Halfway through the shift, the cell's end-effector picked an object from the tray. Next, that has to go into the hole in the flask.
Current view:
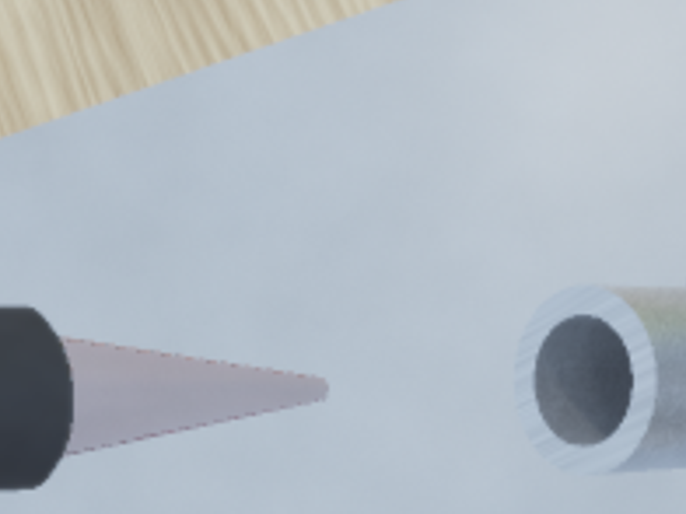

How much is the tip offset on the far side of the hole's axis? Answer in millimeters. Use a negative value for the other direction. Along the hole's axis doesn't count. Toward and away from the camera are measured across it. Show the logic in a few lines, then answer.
Tip at (321, 389), hole at (581, 380)
Gap along the axis ≈ 22.7 mm
Pushed straight in, it lands at (515, 383)
Its miss has a component of 66.5 px away from the camera
Scale that way ≈ 8.1 px/mm
Offset = 66.5 / 8.1 = 8.2 mm
So: 8.2
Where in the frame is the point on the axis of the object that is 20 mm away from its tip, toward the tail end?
(120, 395)
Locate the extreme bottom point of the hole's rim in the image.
(583, 446)
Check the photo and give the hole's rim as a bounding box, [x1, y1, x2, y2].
[533, 314, 633, 446]
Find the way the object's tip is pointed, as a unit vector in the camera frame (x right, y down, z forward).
[0.83, -0.04, 0.56]
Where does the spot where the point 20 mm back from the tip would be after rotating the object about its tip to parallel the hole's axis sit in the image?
(120, 395)
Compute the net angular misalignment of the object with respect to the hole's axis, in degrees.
0
